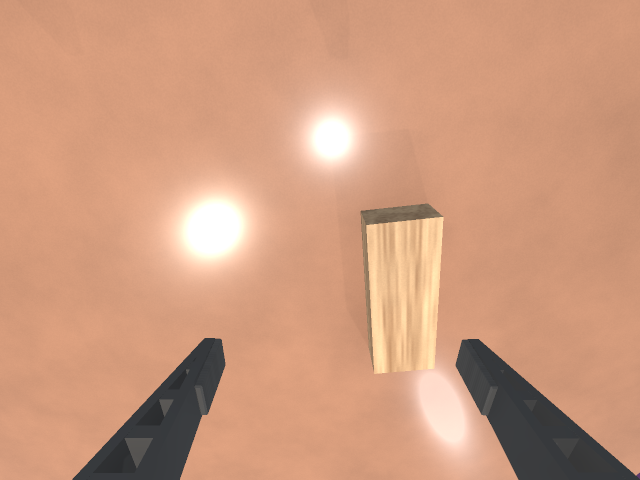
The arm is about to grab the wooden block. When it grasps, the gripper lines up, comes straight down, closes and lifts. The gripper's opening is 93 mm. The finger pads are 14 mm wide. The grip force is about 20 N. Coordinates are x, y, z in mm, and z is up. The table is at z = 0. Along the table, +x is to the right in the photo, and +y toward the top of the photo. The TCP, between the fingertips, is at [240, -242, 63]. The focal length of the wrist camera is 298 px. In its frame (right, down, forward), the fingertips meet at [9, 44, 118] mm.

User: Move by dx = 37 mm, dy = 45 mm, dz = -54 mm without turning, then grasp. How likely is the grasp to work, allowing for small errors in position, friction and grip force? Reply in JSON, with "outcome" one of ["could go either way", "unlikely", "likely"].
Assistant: {"outcome": "could go either way"}
